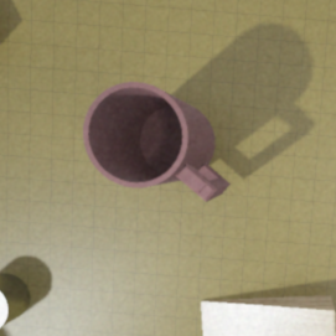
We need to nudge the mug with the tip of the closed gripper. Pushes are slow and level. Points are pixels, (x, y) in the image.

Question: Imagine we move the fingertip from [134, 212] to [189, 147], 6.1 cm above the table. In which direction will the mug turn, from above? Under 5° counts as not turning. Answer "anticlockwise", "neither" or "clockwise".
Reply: anticlockwise
